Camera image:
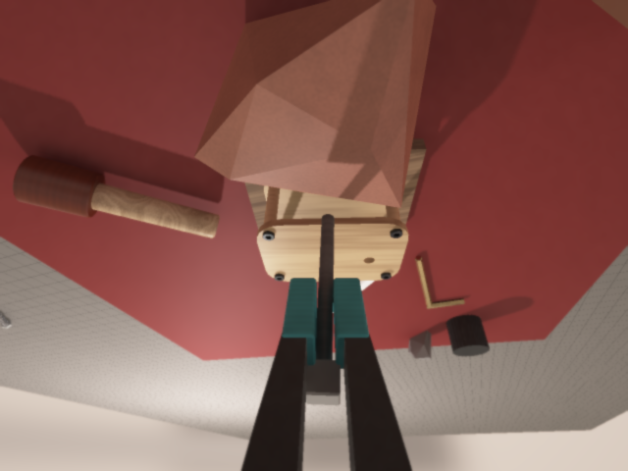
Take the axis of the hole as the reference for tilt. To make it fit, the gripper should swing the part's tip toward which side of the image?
Left
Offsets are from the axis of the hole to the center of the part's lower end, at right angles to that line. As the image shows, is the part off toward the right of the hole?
No
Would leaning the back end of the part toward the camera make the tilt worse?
Yes
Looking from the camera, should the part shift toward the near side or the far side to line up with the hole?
Far side
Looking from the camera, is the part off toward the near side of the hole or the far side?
Near side
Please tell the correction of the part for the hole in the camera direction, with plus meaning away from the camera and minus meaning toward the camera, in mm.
+34.8 mm
